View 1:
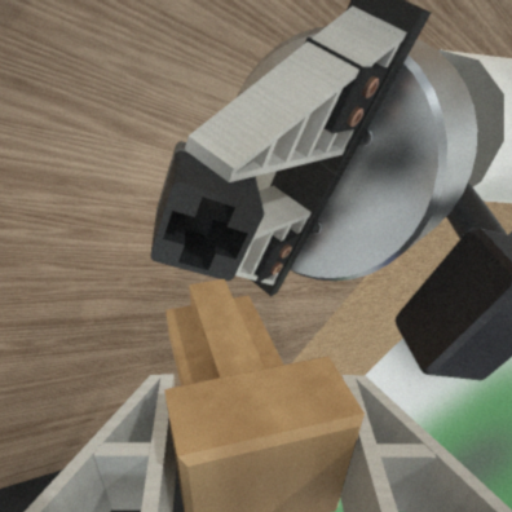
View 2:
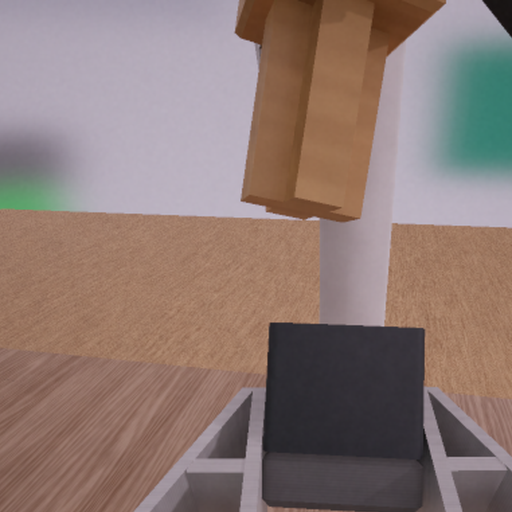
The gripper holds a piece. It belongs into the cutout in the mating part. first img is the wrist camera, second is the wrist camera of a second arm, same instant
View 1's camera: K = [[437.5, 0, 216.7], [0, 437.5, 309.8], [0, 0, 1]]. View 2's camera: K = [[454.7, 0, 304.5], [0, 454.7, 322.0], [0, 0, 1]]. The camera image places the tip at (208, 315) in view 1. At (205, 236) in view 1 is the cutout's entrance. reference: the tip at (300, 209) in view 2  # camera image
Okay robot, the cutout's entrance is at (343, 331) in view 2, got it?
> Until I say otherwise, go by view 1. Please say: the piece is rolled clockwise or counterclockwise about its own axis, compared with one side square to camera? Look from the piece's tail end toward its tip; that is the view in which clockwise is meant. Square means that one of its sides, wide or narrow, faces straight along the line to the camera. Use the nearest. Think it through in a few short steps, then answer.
Across its tip, its midline runs from (167, 323) to (248, 308)
Square to the camera, that would run from (169, 330) to (247, 301)
So it's rolled about 13° clockwise
Answer: Clockwise

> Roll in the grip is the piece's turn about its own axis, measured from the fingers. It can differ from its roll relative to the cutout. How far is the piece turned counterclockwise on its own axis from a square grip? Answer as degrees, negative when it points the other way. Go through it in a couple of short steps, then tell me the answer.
Across its tip, its midline runs from (167, 323) to (248, 308)
Square in the fingers, that would run from (167, 322) to (248, 309)
So it's rolled about 1° counterclockwise
Answer: +1

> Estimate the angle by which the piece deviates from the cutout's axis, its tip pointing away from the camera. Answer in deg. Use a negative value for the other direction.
+3

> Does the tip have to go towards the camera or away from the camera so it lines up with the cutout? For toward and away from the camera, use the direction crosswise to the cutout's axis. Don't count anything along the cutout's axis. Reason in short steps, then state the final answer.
View 1: tip at (208, 315), cutout at (205, 236)
View 2: tip at (300, 209), cutout at (343, 331)
Let g be the gap along the axis, d the offset away from view 1's camera, and s the offset to the right in view 1
s ≈ 0.0 mm
In view 1 it looks 16.4 mm out along the axis: 0.53 g + 0.85 d = 16.4
In view 2 it looks 18.4 mm out along the axis: 1.0 g + 0.03 d + 0.08 s = 18.4
Solving: g = 18.2 mm, d = 8.0 mm
Answer: Towards

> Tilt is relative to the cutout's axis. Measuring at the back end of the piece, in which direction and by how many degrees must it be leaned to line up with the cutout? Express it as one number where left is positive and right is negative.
+11°

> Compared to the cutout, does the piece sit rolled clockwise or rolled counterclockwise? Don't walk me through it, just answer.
Counterclockwise

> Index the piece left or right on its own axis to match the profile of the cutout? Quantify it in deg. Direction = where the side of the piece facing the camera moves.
Right, 21°

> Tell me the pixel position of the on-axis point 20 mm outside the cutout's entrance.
(207, 291)

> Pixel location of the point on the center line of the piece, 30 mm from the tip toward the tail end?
(251, 434)

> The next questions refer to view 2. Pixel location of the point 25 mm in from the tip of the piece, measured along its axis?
(325, 41)

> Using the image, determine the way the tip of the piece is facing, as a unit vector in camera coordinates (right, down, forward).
[-0.15, 0.99, 0.07]

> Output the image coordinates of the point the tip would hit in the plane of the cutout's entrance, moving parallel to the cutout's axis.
(294, 328)

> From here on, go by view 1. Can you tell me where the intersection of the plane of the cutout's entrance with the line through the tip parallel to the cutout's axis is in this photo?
(206, 264)
